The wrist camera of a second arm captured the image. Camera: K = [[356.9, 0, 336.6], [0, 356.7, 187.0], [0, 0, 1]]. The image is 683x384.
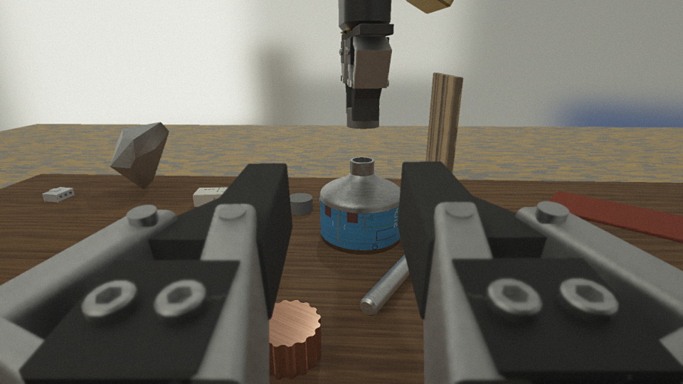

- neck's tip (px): (362, 159)
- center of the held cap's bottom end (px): (362, 126)
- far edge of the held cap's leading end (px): (362, 124)
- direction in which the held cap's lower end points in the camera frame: [0.01, 0.95, 0.31]
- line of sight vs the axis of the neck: 74 degrees
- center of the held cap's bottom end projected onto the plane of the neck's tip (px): (362, 159)
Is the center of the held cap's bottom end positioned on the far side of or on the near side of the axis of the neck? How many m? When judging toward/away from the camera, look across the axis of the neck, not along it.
Can't tell exactly from this view: somewhere between 0.0010 m to the near side and 0.0120 m to the far side. A closer look or another angle would help.
